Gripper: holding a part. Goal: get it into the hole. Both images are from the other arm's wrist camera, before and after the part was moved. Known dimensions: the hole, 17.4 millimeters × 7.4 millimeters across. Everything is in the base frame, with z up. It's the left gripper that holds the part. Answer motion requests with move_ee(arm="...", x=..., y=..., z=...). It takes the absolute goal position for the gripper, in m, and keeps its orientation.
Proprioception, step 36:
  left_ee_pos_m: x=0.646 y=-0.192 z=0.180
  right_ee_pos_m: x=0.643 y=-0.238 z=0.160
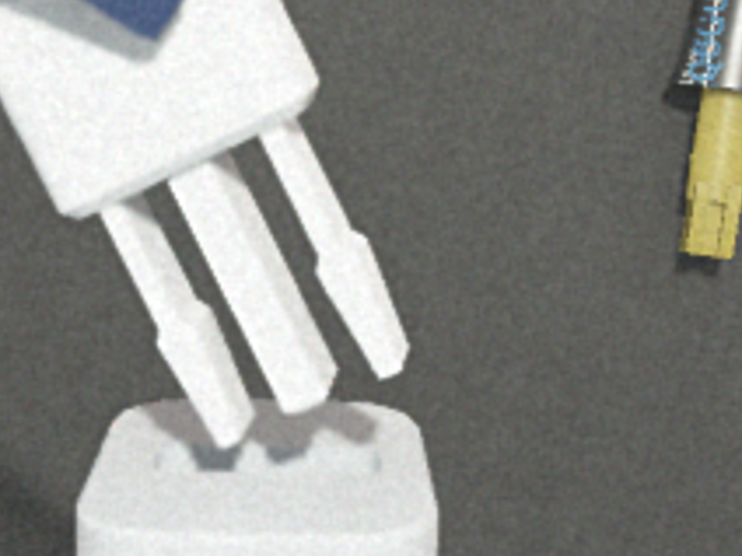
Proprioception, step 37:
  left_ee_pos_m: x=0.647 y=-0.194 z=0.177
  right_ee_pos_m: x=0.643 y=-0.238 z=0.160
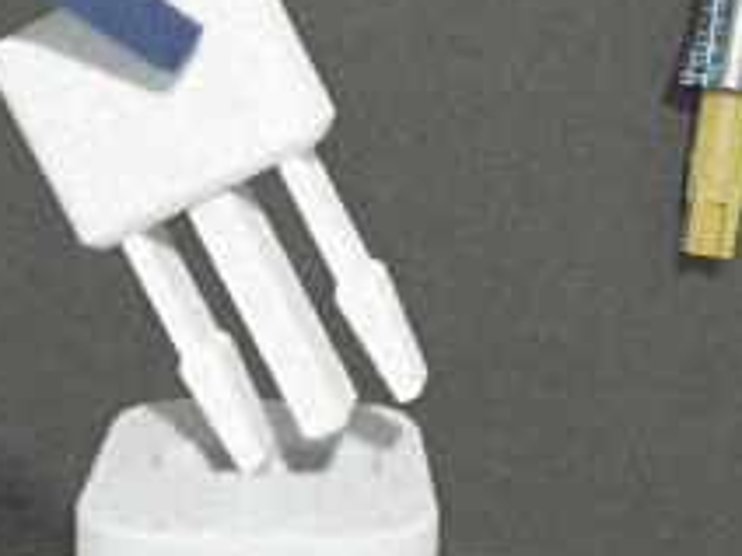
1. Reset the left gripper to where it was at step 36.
move_ee(arm="left", x=0.646, y=-0.192, z=0.180)
